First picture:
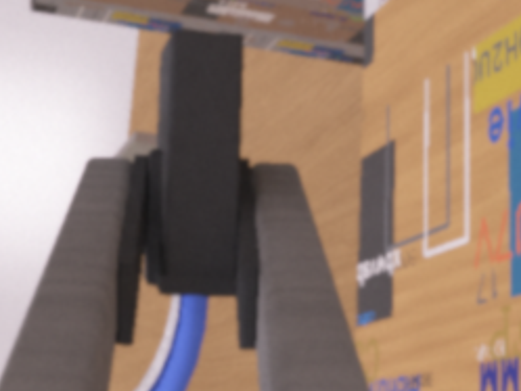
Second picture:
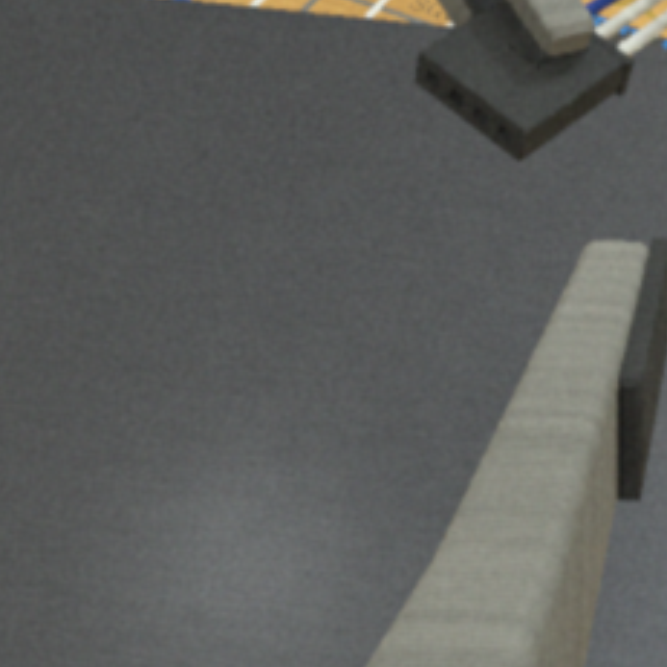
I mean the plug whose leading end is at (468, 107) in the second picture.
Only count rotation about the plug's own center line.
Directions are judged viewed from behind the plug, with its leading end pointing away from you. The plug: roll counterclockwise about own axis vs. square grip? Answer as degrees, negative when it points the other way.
-4.4
